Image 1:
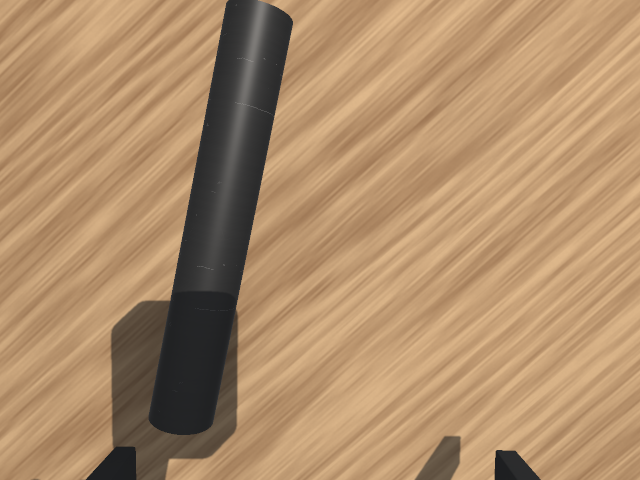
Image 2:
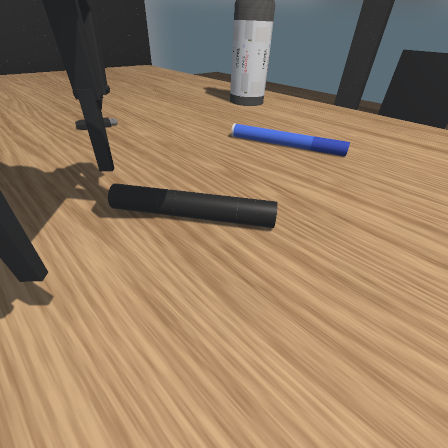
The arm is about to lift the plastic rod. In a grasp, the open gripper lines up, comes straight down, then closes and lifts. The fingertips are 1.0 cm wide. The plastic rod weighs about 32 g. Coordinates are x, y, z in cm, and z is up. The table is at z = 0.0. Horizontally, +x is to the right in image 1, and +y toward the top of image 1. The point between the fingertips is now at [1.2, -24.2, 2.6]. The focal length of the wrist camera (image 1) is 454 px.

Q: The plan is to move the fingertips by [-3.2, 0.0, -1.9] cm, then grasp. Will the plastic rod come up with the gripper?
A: No.

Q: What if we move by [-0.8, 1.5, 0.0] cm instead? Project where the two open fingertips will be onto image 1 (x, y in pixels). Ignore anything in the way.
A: [103, 408] and [466, 412]

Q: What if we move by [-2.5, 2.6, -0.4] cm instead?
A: [46, 364] and [400, 367]
